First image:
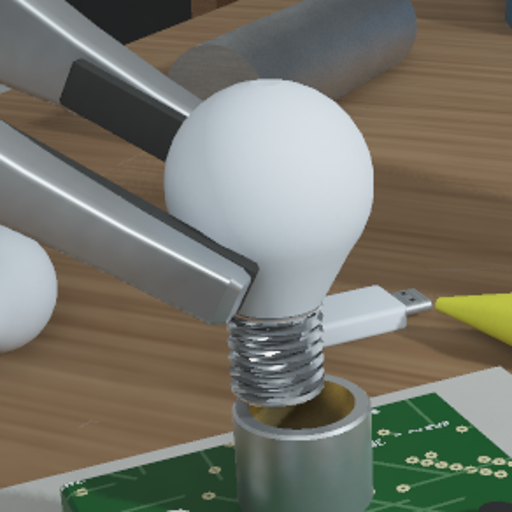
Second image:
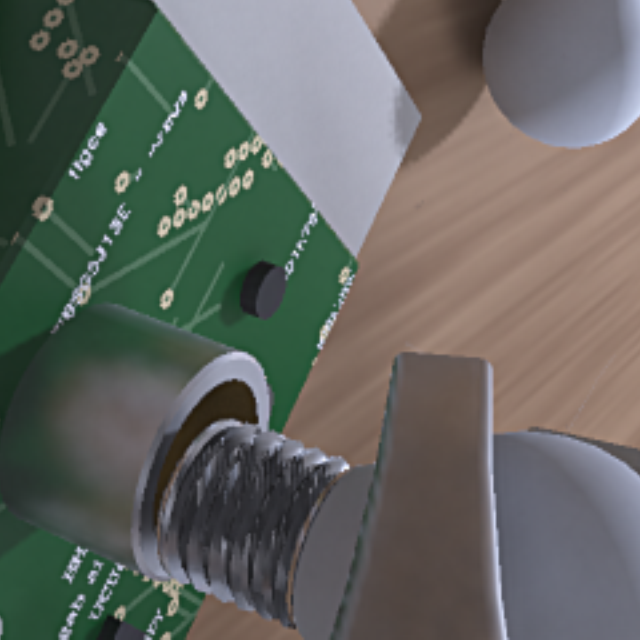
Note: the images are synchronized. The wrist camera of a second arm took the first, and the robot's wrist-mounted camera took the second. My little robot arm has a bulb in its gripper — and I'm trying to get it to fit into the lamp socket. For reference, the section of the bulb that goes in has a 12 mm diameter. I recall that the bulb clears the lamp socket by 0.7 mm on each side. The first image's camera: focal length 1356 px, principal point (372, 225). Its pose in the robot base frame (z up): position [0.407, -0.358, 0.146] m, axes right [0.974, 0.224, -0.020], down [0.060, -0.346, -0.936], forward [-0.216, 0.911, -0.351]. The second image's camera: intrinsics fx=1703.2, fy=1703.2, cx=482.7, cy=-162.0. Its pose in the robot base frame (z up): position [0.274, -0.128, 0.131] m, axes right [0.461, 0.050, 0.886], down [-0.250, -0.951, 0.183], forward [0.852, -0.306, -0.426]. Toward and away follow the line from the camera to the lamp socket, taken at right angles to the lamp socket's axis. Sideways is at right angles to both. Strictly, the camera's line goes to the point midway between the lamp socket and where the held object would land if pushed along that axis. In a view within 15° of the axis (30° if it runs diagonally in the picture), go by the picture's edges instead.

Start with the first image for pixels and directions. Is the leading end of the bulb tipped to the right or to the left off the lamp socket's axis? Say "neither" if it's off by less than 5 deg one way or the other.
neither

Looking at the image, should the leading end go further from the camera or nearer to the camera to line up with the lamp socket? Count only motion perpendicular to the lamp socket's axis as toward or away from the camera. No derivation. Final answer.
nearer
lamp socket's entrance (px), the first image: (301, 403)
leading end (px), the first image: (277, 387)
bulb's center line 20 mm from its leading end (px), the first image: (271, 237)
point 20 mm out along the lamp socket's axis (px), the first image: (295, 254)
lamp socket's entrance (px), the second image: (207, 466)
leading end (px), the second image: (201, 496)
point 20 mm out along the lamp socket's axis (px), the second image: (437, 562)
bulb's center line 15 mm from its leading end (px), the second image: (376, 565)
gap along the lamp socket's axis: 2 mm
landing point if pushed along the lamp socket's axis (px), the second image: (182, 488)
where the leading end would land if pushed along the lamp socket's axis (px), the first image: (278, 400)

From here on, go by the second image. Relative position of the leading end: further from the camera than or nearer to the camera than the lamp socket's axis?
nearer
